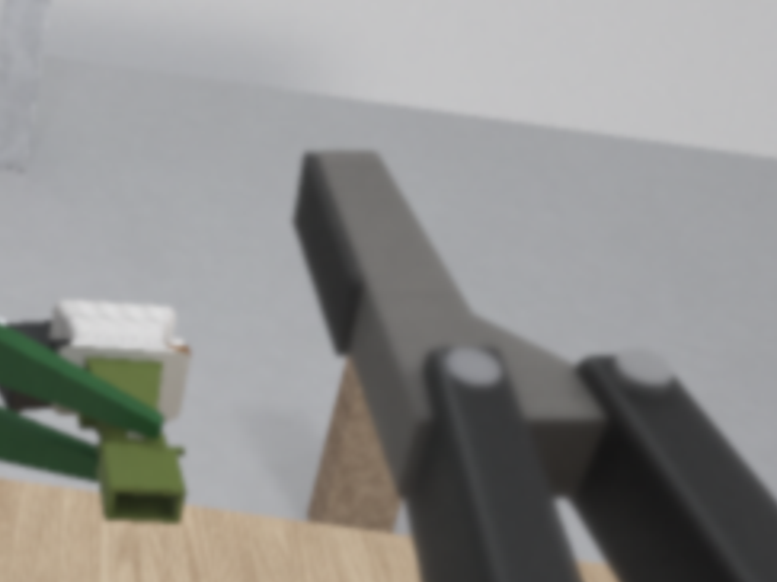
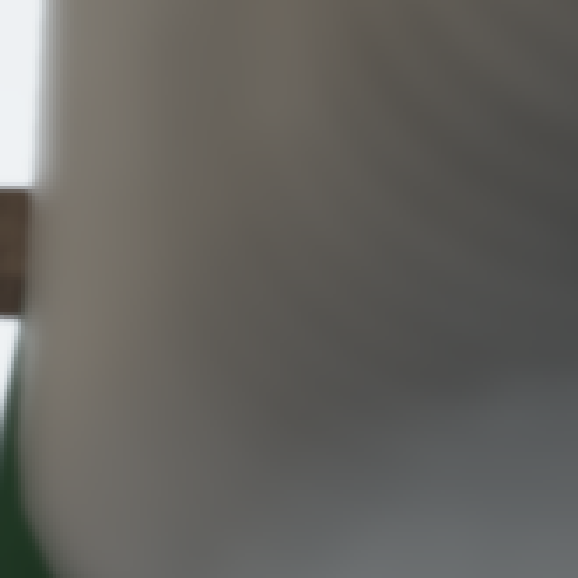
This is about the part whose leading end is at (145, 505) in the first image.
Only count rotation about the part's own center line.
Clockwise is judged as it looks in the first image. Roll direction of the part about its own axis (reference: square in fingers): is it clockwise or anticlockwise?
Anticlockwise
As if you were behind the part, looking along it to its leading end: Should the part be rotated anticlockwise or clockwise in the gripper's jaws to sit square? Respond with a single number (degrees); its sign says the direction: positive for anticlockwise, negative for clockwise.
4
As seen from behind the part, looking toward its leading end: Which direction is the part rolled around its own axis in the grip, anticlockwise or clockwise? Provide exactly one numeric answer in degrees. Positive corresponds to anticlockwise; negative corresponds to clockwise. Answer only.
-4
